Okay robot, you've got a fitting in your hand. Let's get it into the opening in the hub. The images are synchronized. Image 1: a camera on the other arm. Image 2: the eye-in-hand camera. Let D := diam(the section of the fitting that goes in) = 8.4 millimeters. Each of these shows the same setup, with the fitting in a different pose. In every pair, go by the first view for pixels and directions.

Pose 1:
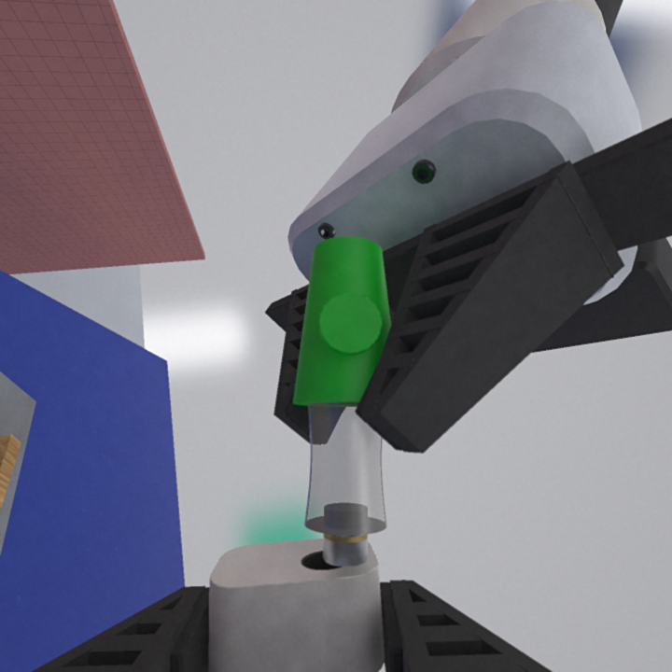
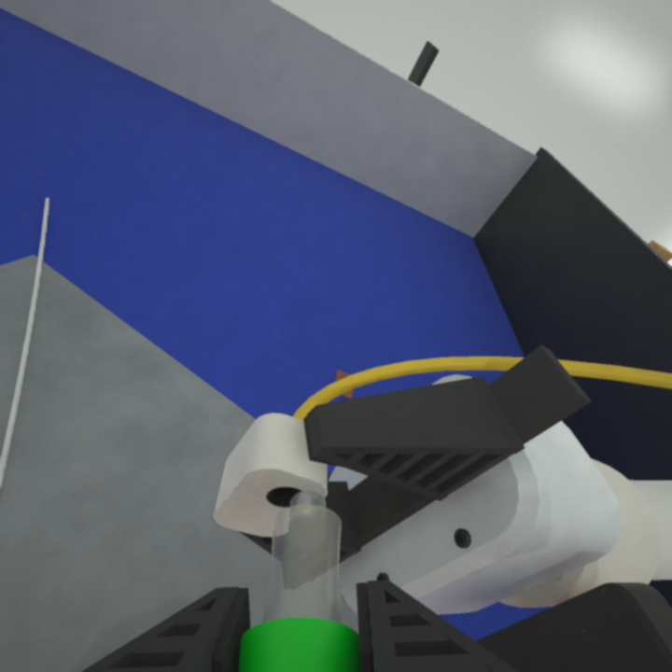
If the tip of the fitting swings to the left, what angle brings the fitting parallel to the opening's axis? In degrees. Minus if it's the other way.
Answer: -4

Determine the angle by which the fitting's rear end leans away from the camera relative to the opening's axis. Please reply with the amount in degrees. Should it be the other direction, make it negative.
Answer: 3

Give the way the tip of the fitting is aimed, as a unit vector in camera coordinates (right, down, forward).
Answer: [-0.01, 0.97, -0.24]

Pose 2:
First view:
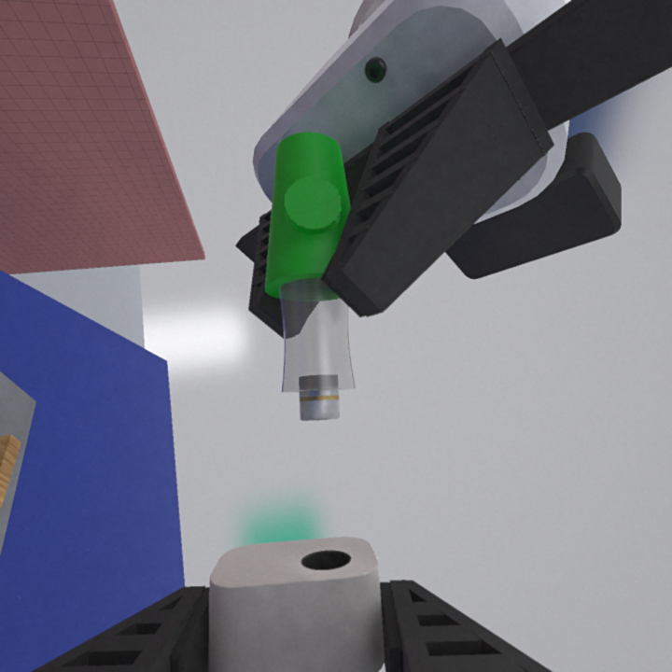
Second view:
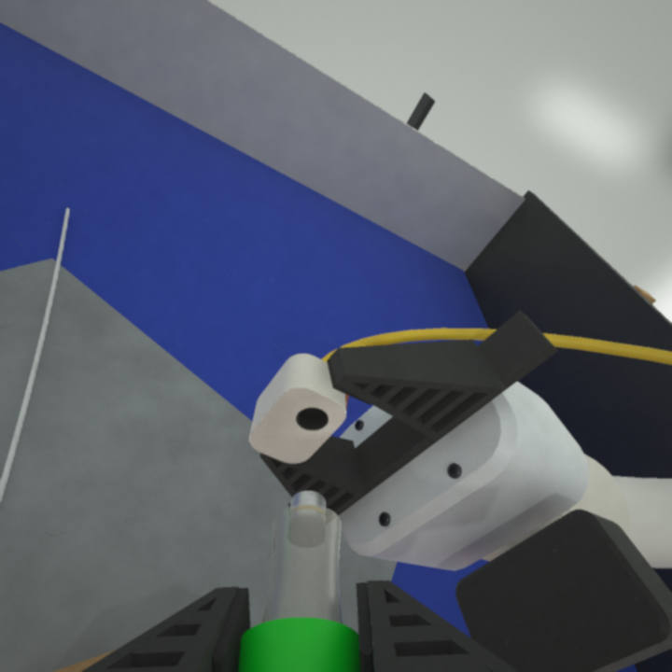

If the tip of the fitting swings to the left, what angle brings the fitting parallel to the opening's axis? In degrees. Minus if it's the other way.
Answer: 0

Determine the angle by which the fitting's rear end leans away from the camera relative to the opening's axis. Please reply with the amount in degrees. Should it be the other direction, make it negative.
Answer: 0

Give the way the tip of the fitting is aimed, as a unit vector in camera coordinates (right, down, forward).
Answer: [0.05, 0.98, -0.19]

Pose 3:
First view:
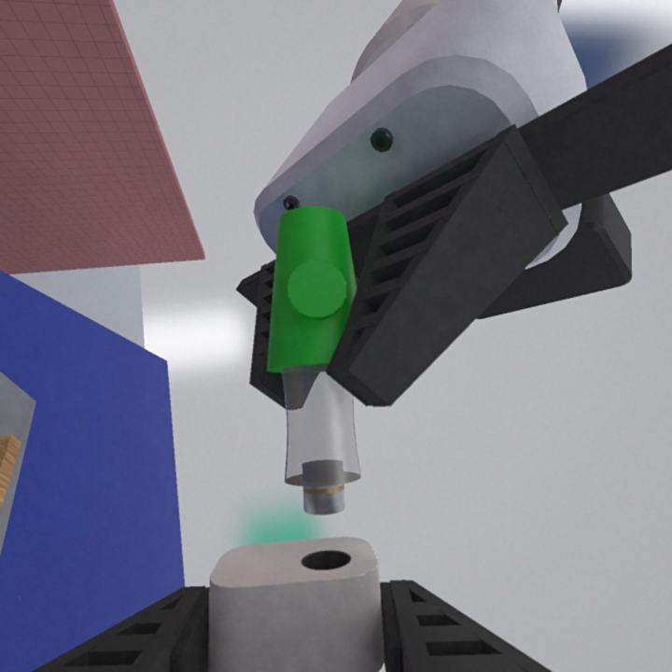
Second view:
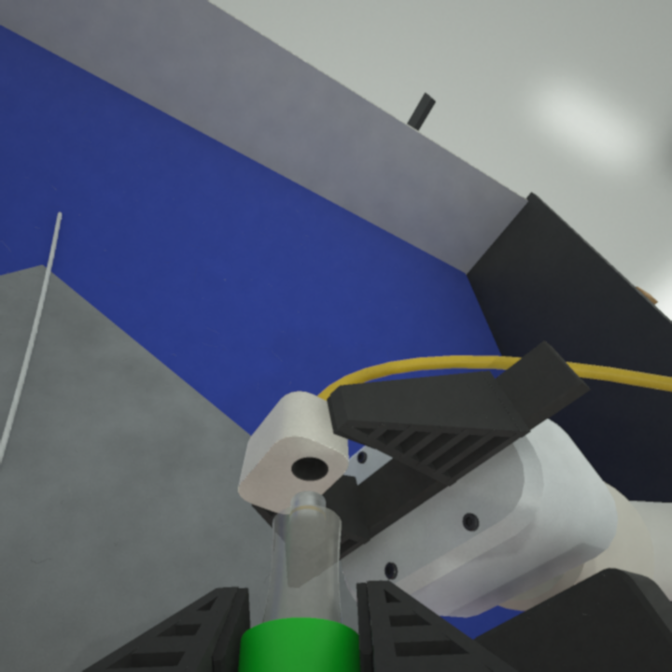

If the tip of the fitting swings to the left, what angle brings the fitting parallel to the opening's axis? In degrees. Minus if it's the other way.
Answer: 0

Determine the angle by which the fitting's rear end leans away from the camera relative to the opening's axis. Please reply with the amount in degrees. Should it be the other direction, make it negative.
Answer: 0

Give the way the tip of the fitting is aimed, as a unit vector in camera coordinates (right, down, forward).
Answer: [0.05, 0.98, -0.19]

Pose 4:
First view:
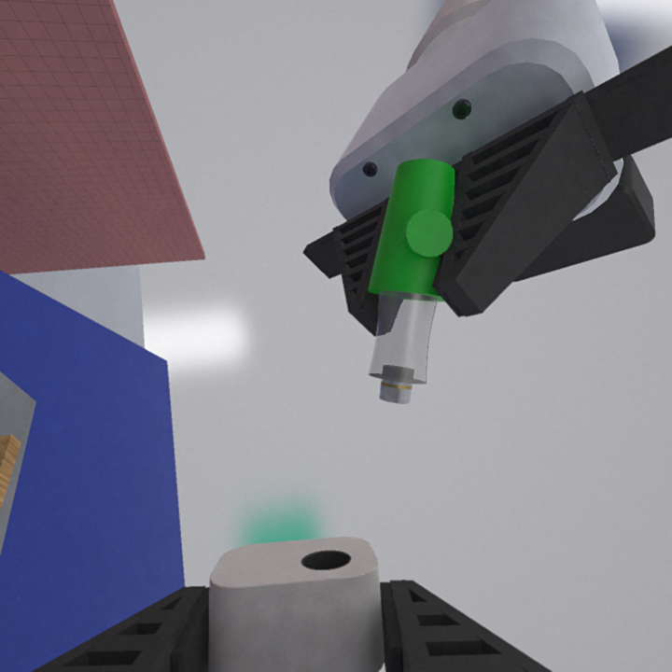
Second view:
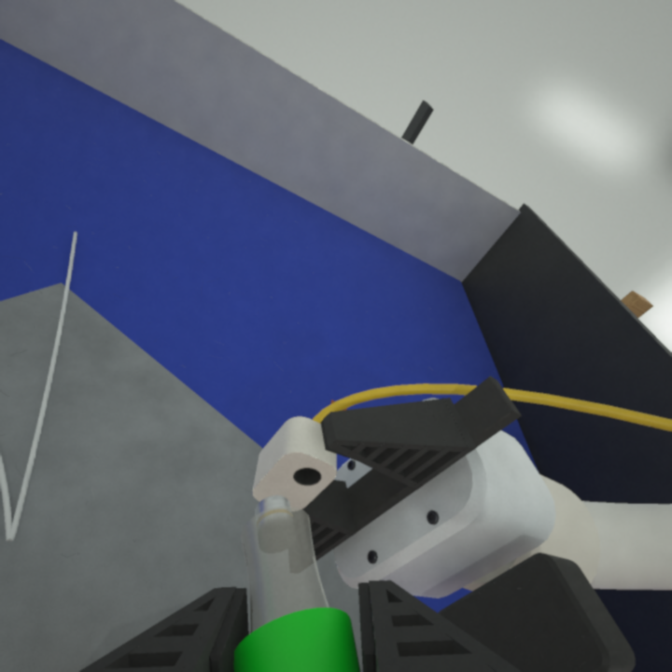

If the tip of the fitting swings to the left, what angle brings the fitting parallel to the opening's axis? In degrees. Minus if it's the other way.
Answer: -11

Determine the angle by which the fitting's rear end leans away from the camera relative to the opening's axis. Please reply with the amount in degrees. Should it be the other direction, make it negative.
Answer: -10

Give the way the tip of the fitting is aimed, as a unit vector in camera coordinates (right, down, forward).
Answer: [-0.13, 0.99, 0.00]
